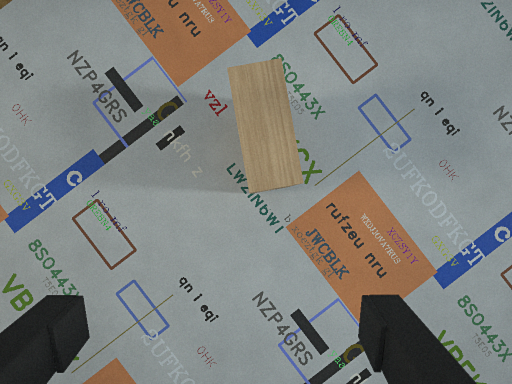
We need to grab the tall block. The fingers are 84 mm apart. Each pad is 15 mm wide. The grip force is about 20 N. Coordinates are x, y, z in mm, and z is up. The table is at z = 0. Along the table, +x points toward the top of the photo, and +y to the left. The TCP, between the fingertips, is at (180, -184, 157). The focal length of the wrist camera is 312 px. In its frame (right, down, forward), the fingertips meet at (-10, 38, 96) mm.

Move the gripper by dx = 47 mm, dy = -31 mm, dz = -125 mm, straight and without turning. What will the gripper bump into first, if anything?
Nothing
